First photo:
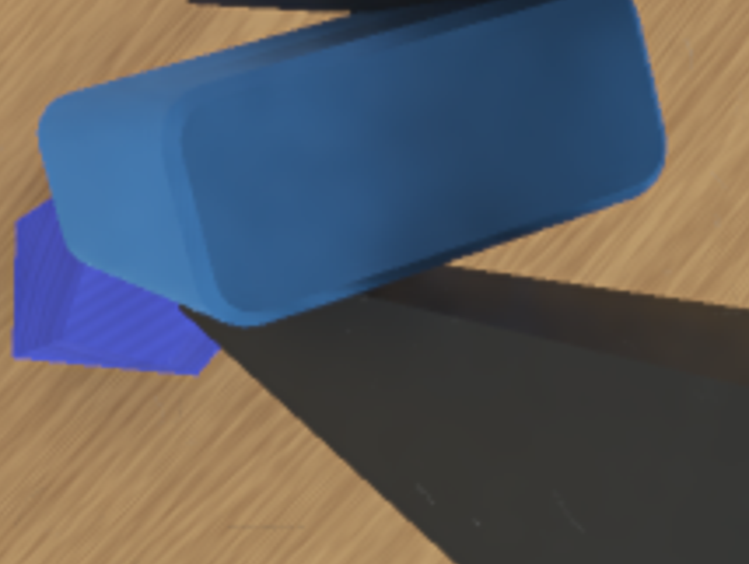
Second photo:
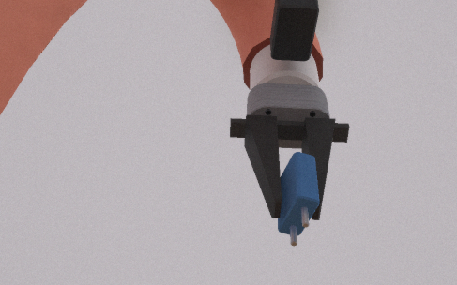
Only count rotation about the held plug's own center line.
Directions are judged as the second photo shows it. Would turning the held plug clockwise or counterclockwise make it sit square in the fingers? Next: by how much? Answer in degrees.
counterclockwise, 17°
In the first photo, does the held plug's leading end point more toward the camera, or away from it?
away
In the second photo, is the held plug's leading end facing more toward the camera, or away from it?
toward
